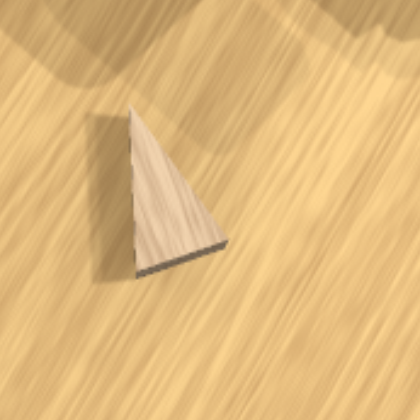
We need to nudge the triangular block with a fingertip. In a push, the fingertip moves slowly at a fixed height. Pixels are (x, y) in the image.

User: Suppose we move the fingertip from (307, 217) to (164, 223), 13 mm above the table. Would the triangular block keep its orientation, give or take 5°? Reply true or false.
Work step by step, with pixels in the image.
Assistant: In the image, it goes mostly left.
The center of mass is at (164, 209).
The push's line passes below the center of mass.
Pushing left, below the center of mass, turns it clockwise.
Answer: false
